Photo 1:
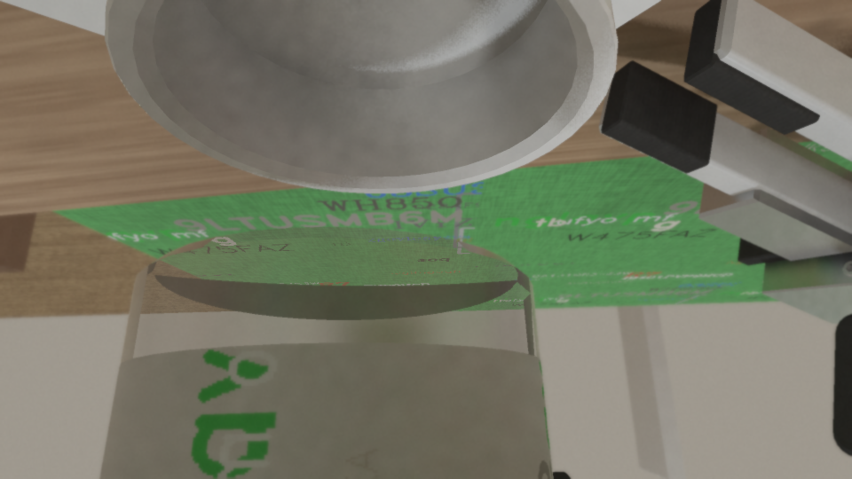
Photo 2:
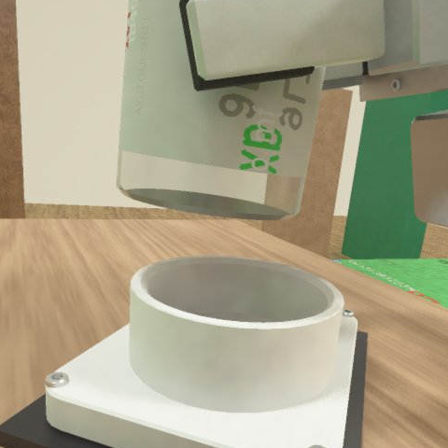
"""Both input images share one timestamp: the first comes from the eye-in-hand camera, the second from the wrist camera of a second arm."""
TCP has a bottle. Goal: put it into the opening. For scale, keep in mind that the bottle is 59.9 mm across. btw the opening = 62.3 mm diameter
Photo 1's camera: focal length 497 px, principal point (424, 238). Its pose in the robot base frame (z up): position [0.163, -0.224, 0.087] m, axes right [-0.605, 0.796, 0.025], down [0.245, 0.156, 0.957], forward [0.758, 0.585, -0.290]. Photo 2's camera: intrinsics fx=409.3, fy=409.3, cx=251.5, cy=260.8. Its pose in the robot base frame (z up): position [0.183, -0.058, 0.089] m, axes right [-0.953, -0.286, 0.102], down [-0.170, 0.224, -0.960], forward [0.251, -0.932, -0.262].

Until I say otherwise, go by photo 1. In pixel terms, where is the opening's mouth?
(374, 108)
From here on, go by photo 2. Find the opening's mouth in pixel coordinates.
(238, 282)
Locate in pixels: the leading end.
(209, 202)
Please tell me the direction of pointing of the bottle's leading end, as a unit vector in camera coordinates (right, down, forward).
[-0.15, 0.96, 0.24]
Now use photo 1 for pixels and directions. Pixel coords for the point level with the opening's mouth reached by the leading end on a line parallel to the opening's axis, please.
(348, 142)
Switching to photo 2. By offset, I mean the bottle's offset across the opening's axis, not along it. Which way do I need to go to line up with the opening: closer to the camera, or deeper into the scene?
Closer to the camera.
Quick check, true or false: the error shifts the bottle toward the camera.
False
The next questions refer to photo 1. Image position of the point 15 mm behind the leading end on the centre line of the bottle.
(342, 383)
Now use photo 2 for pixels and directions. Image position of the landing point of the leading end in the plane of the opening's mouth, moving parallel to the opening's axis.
(203, 278)
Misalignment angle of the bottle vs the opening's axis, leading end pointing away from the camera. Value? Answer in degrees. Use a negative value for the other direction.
-1
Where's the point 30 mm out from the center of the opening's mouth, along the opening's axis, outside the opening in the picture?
(247, 196)
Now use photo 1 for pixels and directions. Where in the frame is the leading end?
(345, 288)
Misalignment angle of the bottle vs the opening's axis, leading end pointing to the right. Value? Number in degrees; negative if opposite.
0
